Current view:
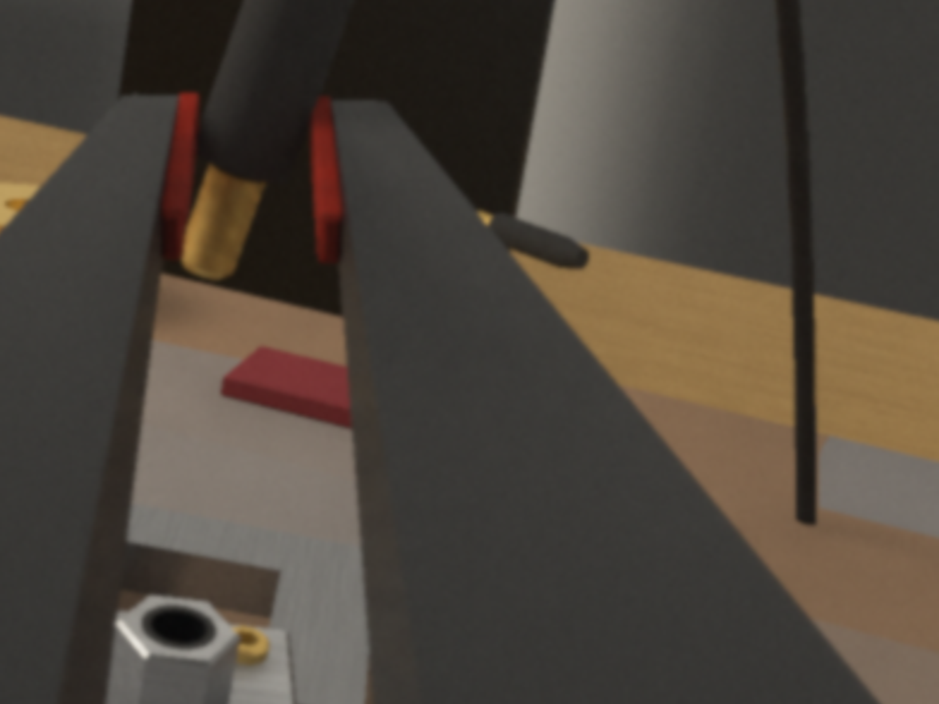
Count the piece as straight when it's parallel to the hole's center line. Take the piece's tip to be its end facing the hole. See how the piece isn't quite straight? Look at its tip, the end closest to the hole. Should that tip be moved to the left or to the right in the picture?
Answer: Right

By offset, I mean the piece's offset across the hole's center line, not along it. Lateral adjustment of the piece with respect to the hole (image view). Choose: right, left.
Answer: Right

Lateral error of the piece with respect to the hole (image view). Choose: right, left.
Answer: Left

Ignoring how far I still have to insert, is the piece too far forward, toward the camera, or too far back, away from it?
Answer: It's too far forward.

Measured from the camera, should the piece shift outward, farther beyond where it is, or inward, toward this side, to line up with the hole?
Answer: Outward

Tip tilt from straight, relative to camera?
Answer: 5° toward the camera.

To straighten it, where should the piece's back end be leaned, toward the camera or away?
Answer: It should be leaned toward the camera.

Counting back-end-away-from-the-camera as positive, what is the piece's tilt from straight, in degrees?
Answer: 5 degrees
